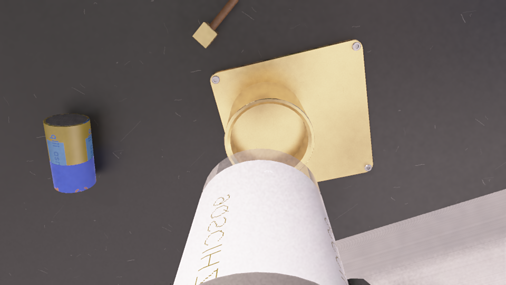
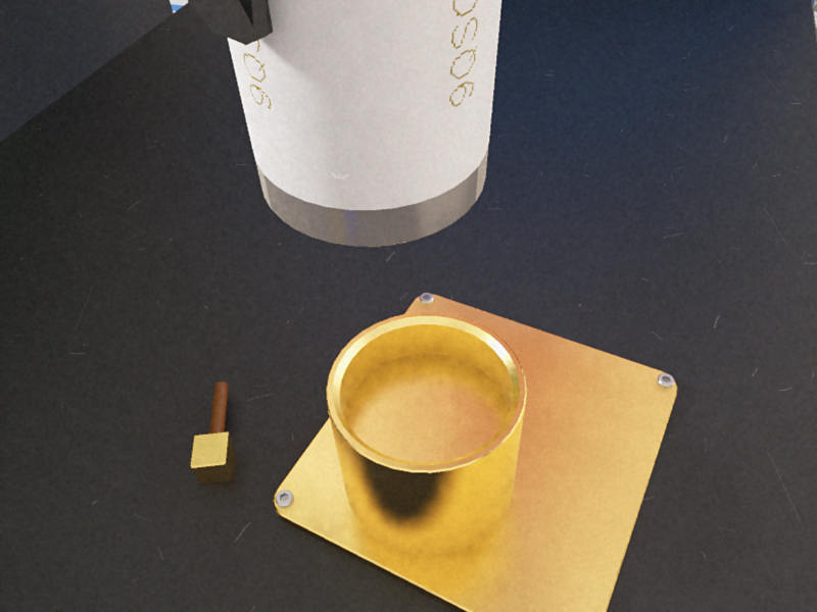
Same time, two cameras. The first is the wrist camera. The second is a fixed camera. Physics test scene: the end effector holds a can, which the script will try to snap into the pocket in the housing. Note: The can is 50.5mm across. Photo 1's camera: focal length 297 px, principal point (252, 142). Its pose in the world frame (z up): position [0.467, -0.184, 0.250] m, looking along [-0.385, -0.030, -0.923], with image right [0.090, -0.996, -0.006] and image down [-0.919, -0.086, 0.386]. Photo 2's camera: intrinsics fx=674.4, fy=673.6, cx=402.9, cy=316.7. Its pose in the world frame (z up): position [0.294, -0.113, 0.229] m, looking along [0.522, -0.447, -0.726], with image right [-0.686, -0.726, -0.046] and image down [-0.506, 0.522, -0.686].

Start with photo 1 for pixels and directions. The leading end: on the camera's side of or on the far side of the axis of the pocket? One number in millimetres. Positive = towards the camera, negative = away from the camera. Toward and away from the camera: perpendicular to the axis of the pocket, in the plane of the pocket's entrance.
+7
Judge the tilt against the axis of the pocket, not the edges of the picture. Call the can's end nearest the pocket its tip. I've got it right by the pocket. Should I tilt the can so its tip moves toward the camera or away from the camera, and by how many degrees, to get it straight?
Tip away from the camera, 2.8°
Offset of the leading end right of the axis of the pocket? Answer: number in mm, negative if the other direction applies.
-7
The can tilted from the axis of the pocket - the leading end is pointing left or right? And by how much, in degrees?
Right, 1.4 degrees
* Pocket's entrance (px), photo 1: (269, 142)
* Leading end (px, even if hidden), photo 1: (261, 197)
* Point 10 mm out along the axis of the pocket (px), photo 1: (270, 148)
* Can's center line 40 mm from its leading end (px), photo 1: (260, 273)
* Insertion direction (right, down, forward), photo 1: [0.01, -0.39, 0.92]
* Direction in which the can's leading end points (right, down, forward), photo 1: [0.03, -0.43, 0.90]
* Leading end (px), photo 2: (374, 176)
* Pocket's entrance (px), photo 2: (425, 383)
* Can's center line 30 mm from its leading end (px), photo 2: (365, 51)
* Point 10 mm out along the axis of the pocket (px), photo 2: (424, 363)
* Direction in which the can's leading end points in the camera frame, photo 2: [0.02, 0.65, 0.76]
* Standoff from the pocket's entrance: 79 mm
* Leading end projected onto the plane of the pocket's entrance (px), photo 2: (393, 386)
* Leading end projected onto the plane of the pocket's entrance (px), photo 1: (258, 133)
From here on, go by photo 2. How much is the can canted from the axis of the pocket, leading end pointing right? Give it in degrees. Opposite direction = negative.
-1.3
